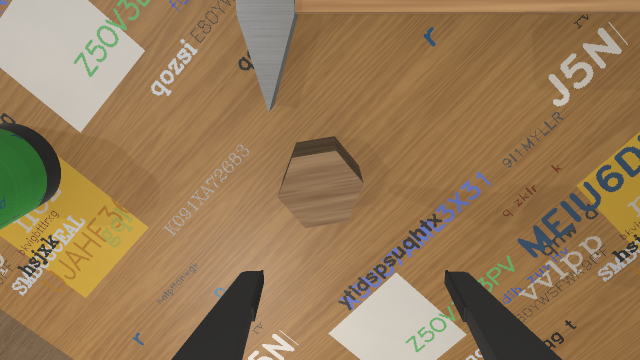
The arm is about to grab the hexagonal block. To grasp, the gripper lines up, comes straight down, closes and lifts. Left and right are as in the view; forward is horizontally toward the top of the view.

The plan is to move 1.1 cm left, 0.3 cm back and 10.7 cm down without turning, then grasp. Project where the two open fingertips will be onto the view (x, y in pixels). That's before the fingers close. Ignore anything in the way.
(269, 184) and (376, 184)

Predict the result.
It's held firmly, and lifts cleanly.
